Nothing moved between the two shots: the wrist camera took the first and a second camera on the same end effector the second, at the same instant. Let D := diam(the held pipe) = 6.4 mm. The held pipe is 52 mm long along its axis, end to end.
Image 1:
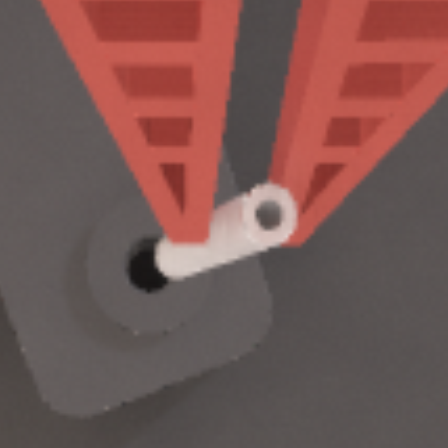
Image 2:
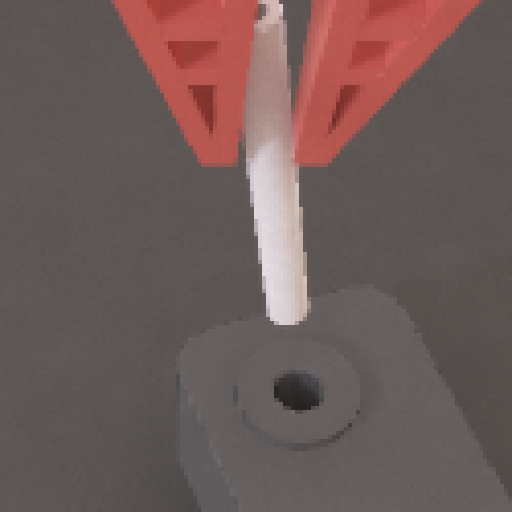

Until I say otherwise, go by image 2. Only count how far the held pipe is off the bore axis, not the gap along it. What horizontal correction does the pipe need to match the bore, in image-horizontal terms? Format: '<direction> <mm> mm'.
right 4 mm
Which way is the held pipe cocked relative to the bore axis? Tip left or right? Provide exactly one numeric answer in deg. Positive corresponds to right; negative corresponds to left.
10
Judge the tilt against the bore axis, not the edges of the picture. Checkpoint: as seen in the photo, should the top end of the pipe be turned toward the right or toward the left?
right
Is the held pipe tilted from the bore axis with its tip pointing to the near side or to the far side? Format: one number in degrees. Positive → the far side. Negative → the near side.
2
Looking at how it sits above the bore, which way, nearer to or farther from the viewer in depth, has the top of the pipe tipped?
Toward the viewer
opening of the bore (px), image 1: (150, 265)
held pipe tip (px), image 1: (176, 256)
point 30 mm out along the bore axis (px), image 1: (150, 250)
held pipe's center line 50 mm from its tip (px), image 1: (264, 217)
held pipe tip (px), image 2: (288, 309)
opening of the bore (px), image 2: (299, 389)
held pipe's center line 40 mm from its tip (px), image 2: (264, 99)
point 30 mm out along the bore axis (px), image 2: (321, 270)
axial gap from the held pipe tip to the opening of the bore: 21 mm
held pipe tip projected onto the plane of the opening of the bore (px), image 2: (276, 388)
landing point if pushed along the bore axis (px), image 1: (173, 265)
